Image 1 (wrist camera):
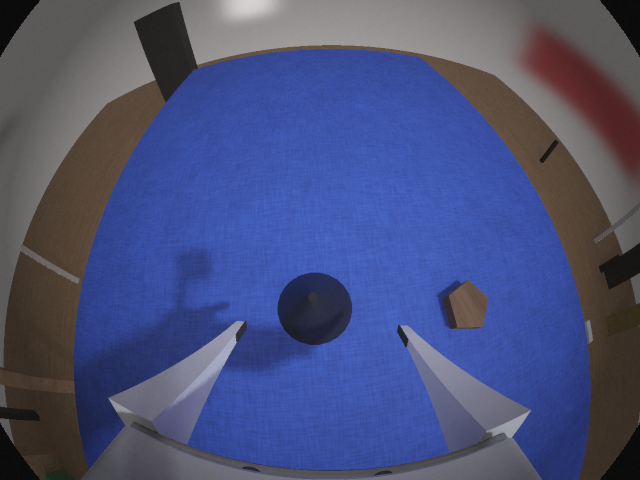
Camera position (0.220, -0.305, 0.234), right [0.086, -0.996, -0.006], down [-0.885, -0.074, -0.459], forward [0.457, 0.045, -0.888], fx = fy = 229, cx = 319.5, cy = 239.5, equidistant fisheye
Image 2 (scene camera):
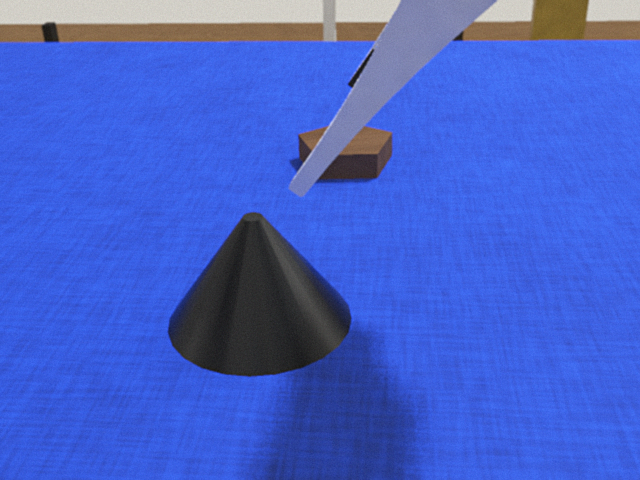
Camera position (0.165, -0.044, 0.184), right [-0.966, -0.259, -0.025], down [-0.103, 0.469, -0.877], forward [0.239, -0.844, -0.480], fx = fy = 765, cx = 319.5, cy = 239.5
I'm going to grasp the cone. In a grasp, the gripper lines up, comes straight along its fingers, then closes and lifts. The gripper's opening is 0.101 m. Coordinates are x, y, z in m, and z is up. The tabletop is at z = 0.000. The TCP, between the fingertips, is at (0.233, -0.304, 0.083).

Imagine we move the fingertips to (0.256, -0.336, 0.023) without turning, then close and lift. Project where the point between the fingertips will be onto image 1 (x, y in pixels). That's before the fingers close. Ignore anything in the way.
(357, 312)

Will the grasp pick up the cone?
No
